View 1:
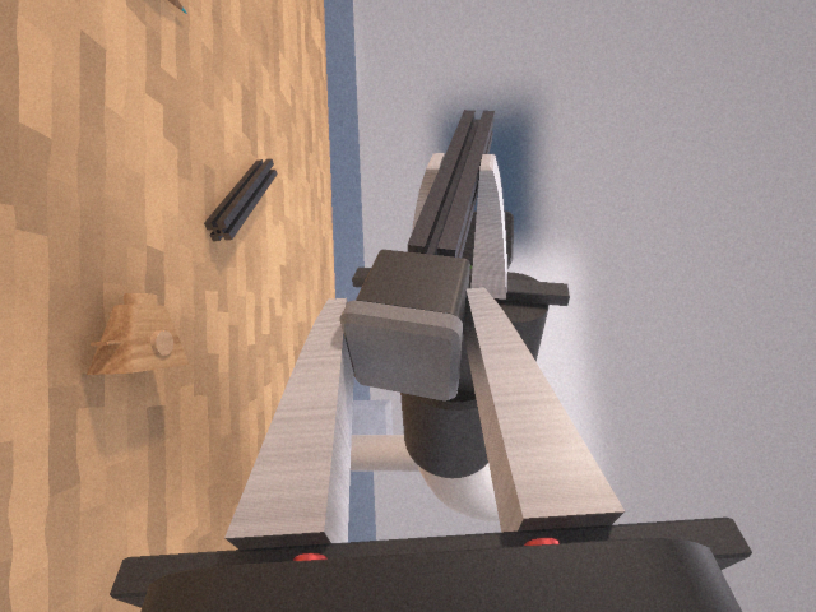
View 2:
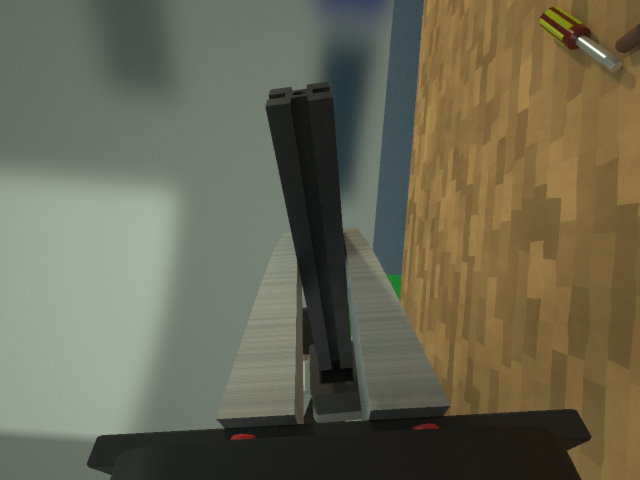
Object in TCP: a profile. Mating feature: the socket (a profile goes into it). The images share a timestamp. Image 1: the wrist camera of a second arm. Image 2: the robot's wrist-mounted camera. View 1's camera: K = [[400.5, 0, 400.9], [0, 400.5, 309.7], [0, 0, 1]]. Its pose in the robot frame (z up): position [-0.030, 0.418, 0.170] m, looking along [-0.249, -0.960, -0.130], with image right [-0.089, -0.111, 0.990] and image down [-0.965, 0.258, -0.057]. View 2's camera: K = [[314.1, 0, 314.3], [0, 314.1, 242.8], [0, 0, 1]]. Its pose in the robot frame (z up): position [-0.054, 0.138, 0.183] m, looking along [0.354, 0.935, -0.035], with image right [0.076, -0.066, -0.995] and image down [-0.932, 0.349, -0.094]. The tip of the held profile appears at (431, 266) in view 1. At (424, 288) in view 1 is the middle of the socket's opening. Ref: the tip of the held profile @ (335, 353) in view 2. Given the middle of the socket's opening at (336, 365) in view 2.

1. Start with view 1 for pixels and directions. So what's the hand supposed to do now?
It's lined up and straight, so push it straight in.

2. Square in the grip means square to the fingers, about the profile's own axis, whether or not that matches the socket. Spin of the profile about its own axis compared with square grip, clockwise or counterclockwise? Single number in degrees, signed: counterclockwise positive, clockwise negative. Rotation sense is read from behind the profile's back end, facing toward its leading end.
1
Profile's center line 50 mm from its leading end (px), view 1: (457, 188)
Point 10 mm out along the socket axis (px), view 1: (431, 267)
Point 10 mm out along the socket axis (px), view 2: (334, 354)
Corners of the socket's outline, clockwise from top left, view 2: (319, 353), (350, 350), (354, 379), (321, 382)
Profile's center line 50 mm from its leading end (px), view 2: (324, 278)
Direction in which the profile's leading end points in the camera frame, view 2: [0.12, 0.77, 0.63]
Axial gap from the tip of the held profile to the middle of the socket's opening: 10.5 mm
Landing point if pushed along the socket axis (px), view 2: (336, 365)
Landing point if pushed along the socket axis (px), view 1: (423, 288)
